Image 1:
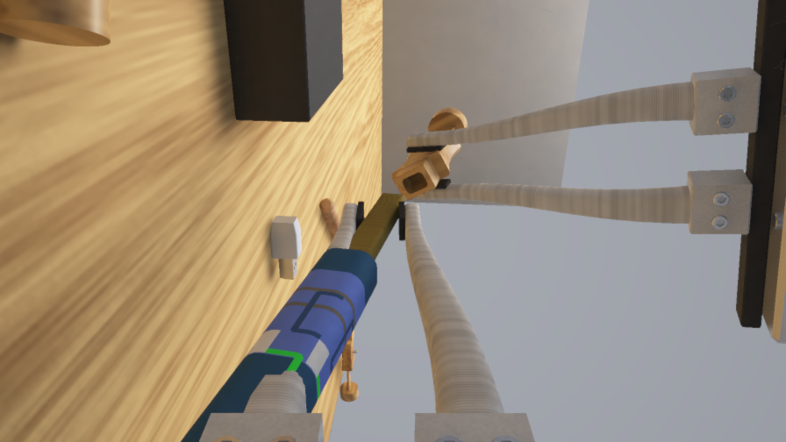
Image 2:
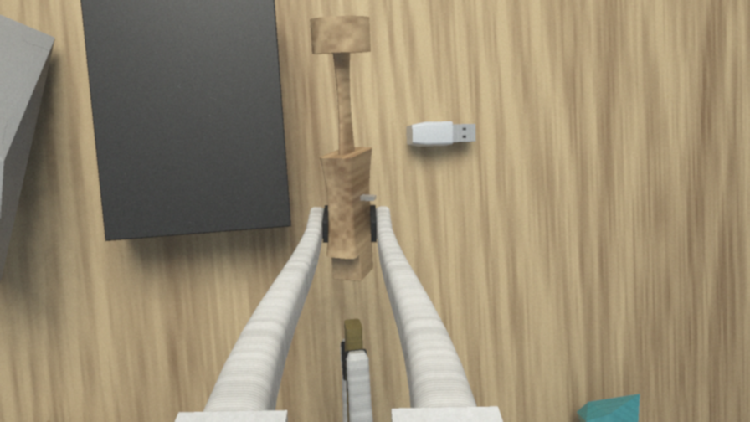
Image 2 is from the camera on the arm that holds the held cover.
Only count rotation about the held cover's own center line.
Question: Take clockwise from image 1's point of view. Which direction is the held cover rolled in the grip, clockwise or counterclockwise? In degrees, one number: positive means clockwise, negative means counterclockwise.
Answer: -21
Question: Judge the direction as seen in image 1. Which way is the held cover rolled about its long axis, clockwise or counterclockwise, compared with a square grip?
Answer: counterclockwise
